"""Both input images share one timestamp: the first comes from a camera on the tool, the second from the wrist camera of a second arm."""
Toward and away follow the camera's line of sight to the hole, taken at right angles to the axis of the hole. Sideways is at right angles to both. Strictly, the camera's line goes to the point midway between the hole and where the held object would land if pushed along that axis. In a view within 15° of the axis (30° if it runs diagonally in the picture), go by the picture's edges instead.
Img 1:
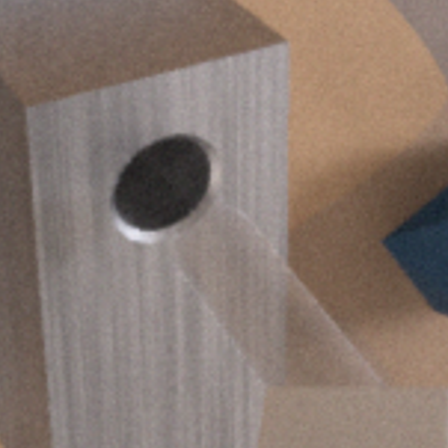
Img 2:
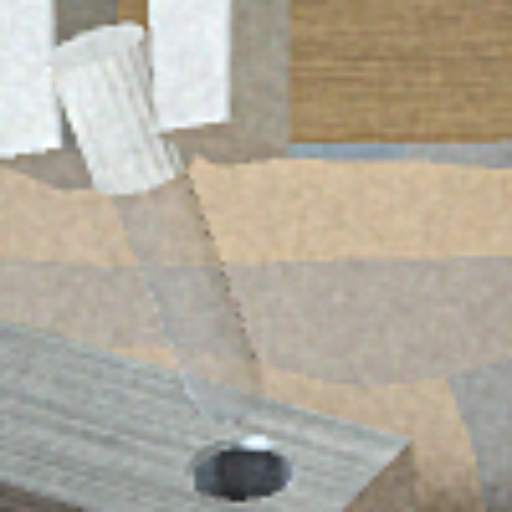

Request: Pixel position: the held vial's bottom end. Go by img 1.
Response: (195, 219)

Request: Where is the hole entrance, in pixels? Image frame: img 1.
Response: (167, 188)

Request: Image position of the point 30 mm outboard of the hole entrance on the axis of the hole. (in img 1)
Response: (306, 341)

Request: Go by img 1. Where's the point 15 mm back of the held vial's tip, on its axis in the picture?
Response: (272, 319)

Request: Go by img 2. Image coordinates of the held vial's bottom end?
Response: (238, 417)

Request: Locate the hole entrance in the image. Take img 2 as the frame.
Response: (242, 468)

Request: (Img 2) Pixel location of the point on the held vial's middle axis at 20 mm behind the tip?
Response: (179, 263)

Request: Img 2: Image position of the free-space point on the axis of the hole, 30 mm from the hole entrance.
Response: (224, 236)

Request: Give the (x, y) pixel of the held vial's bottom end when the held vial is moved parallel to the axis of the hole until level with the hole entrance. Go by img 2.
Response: (242, 468)

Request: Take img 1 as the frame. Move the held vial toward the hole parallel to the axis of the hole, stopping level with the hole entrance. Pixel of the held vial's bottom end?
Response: (167, 188)

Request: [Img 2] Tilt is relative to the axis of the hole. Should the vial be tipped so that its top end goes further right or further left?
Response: right

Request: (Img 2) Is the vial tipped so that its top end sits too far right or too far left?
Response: left

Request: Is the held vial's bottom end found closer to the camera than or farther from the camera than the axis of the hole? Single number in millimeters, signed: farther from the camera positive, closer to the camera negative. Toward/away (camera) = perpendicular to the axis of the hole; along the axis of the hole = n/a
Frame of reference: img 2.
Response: 0

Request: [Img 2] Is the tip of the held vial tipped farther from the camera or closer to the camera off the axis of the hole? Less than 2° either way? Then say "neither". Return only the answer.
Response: closer

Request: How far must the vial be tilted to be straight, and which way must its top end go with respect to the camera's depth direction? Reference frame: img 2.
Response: 4 degrees, top end toward the camera
